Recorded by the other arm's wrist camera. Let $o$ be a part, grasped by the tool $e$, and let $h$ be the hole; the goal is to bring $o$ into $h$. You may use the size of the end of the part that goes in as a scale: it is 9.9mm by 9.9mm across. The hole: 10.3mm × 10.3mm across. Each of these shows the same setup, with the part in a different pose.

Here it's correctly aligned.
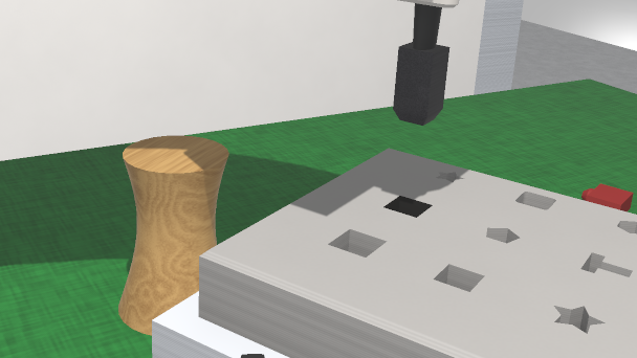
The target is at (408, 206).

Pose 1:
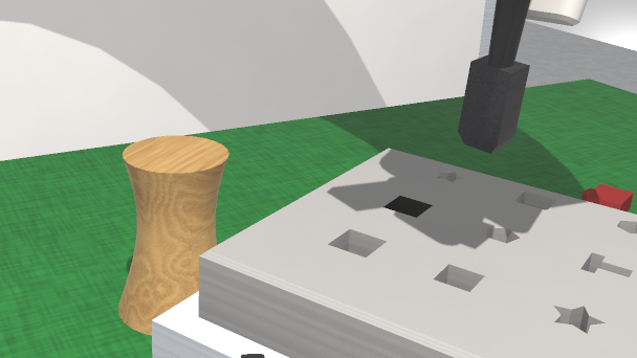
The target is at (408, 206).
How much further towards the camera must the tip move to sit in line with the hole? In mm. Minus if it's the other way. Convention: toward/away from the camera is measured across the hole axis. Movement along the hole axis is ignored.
-24.9

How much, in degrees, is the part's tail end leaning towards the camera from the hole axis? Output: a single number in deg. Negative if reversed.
2

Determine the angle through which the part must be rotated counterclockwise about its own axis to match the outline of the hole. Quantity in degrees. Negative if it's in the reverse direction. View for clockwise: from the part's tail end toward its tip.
4

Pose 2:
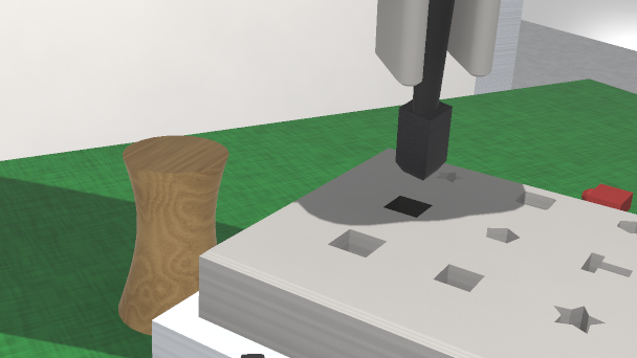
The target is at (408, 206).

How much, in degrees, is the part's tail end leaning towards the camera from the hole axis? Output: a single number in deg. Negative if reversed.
13

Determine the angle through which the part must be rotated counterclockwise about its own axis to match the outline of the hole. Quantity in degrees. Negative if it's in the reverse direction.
9
